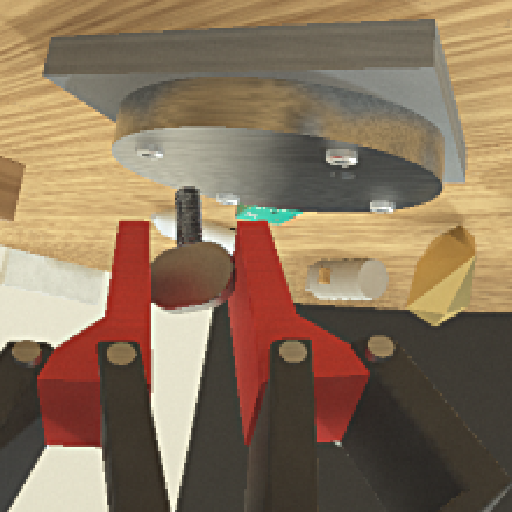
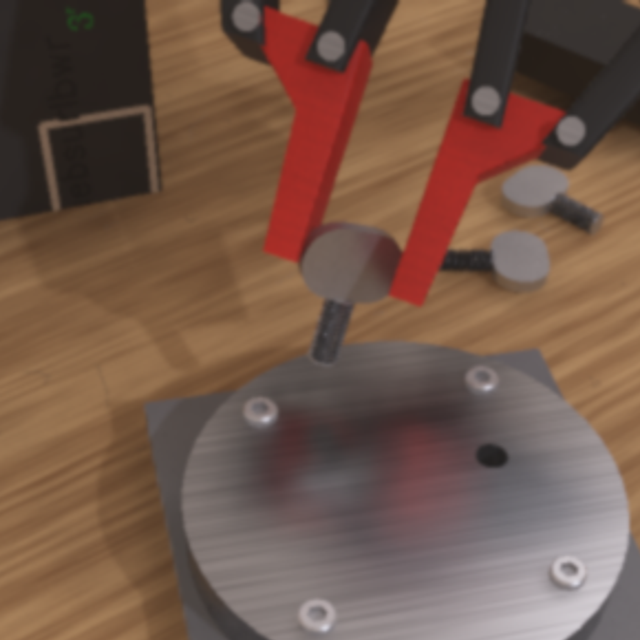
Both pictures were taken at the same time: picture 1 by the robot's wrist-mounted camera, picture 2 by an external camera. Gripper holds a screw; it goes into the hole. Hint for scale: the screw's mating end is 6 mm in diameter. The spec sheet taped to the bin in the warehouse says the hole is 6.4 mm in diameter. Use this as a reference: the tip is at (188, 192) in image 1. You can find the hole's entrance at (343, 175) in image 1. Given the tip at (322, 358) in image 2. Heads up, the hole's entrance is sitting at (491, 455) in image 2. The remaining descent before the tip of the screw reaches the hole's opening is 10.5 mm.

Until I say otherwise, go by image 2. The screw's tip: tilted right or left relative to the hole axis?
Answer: left
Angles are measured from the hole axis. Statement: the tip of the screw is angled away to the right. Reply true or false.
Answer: false
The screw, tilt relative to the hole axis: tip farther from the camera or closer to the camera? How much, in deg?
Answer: 18° closer
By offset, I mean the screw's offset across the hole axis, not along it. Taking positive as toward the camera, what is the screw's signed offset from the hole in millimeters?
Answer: -10.3 mm
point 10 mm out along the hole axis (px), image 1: (338, 217)
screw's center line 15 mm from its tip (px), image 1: (190, 255)
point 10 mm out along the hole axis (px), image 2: (499, 419)
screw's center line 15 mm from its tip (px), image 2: (343, 288)
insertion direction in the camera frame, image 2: [-0.04, 0.63, 0.78]
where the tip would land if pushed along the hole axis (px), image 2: (320, 398)
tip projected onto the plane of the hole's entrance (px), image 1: (195, 146)
